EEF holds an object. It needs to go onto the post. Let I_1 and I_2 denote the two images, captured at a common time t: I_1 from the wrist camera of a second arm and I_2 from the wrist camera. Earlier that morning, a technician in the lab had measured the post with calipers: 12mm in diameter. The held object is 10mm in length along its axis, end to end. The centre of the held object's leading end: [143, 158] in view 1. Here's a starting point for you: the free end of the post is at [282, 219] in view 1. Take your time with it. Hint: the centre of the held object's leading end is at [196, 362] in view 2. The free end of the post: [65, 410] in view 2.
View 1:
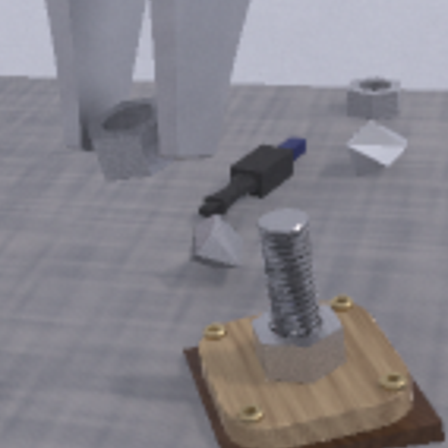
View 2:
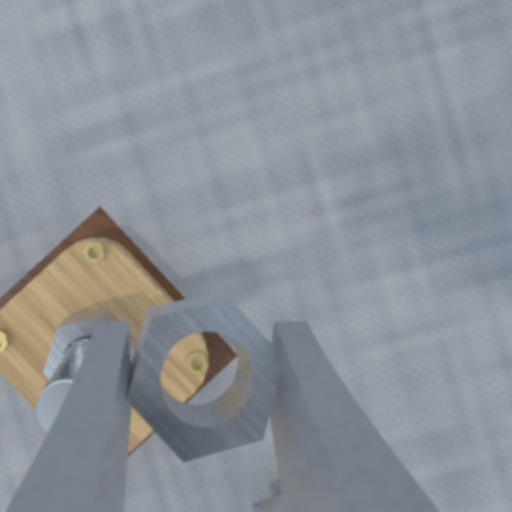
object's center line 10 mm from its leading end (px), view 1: [130, 118]
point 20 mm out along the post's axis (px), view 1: [272, 138]
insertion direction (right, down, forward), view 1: [0.18, 0.89, 0.42]
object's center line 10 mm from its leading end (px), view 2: [206, 378]
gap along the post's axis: 20 mm
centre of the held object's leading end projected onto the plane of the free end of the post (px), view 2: [192, 326]
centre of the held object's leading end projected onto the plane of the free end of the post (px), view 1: [157, 237]
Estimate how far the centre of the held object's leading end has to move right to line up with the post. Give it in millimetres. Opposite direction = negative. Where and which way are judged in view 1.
29
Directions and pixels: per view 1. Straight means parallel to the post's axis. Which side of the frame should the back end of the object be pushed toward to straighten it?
Right
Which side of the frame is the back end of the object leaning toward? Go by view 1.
Left
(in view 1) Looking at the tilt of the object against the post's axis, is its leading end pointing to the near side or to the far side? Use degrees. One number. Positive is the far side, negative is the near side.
2
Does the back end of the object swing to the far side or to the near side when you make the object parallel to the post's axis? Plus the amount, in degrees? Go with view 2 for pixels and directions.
7° to the far side
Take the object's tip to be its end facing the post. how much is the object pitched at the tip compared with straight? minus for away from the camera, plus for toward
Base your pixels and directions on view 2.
-7°
